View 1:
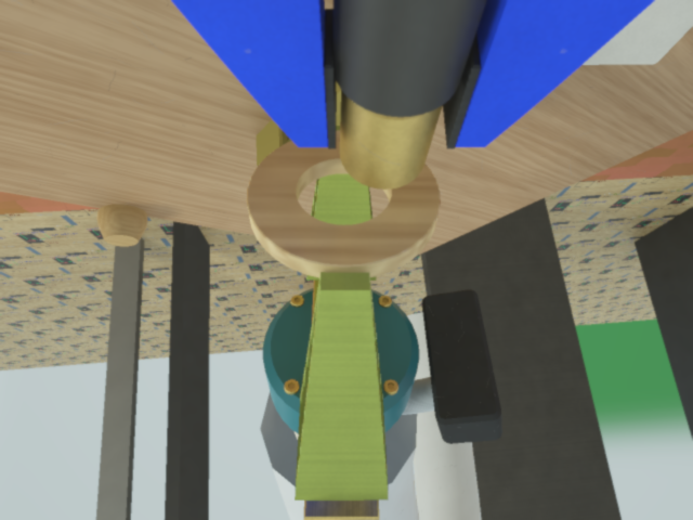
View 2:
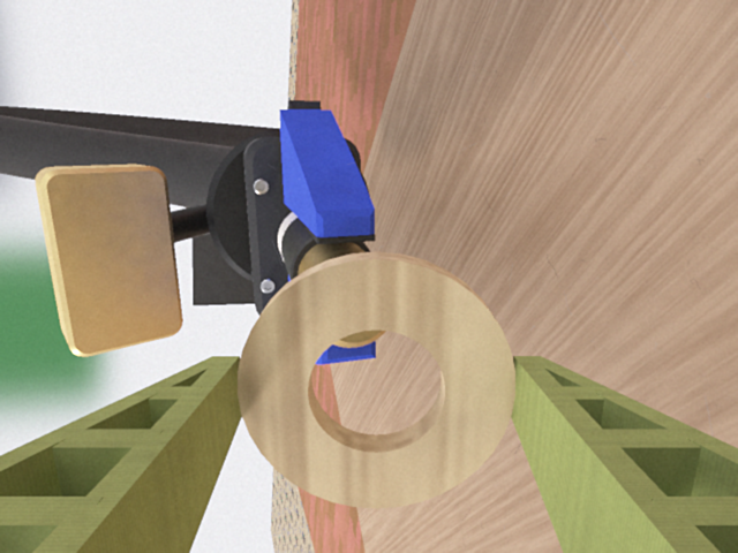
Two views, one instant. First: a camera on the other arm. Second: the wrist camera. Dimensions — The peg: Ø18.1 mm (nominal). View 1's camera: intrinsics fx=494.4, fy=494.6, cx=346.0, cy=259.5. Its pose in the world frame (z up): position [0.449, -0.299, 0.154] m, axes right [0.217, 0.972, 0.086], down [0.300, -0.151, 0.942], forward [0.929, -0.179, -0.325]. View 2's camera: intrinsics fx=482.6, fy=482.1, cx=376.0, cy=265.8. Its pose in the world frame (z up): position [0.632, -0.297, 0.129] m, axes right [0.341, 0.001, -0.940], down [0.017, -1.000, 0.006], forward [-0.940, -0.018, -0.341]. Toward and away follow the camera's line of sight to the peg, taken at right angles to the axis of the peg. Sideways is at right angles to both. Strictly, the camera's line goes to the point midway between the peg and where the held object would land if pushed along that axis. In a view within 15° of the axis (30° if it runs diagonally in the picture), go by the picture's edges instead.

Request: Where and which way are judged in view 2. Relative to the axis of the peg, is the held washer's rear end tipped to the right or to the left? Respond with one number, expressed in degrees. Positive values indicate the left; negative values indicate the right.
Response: 13.2

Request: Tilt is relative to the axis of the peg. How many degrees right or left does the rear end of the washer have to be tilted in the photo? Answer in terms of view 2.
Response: 13.2° right.

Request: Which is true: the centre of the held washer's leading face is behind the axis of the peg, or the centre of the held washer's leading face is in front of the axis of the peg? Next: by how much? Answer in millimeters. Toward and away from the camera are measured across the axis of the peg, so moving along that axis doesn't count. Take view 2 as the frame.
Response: behind, 7.0 mm

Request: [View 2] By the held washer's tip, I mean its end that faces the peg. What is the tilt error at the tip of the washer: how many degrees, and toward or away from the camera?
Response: 7.5° away from the camera

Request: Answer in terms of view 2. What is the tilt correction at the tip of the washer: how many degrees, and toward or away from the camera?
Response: 7.5° toward the camera
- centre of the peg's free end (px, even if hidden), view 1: [382, 157]
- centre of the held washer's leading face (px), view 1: [343, 189]
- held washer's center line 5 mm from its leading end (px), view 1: [343, 204]
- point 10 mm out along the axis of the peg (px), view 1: [377, 182]
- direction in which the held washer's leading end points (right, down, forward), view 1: [0.02, -0.62, -0.78]
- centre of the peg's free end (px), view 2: [357, 309]
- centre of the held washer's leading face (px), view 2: [376, 378]
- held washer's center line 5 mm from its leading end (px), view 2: [376, 393]
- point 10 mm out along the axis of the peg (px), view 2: [369, 329]
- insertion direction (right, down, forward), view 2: [-0.26, -0.27, 0.93]
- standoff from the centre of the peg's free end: 13.7 mm
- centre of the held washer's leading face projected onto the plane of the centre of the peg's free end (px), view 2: [358, 345]
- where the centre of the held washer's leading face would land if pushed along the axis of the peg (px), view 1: [345, 155]
